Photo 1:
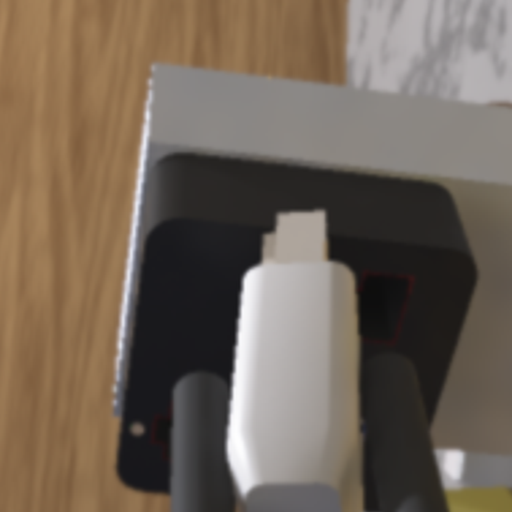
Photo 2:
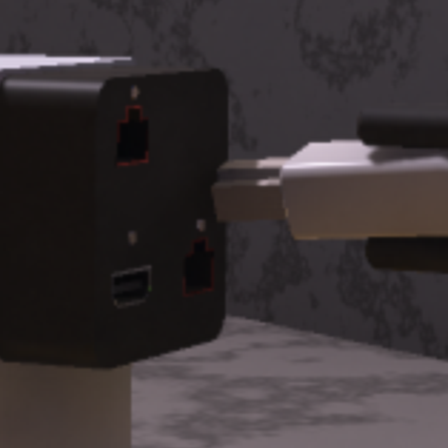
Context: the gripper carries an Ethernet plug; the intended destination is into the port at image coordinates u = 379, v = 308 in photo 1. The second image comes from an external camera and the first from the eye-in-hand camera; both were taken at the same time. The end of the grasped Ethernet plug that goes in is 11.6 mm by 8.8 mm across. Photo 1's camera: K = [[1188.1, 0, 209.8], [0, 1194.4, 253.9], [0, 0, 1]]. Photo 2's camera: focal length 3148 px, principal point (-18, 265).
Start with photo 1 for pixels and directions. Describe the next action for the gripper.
Tilt the Ethernet plug's back end 6 degrees right, pivoting on its tip. Roll it 15 degrees clockwise, as seen from its back end. Shift the Ethernet plug 9.2 mm right and 13.9 mm farther from the camera. Then slide it straight in.
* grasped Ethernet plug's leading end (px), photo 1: (304, 245)
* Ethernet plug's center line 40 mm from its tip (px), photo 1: (297, 445)
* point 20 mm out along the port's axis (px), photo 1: (398, 396)
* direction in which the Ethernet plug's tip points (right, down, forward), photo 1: [0.08, -0.59, 0.81]
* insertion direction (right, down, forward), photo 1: [-0.01, -0.55, 0.83]
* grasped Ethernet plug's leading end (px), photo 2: (226, 193)
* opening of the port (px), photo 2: (199, 272)
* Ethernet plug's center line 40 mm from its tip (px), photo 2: (431, 186)
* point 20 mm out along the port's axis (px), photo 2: (302, 278)
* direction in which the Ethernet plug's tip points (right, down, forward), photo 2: [-0.85, 0.02, 0.52]
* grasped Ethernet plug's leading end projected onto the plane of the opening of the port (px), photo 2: (223, 193)
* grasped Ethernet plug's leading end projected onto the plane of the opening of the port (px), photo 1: (304, 242)
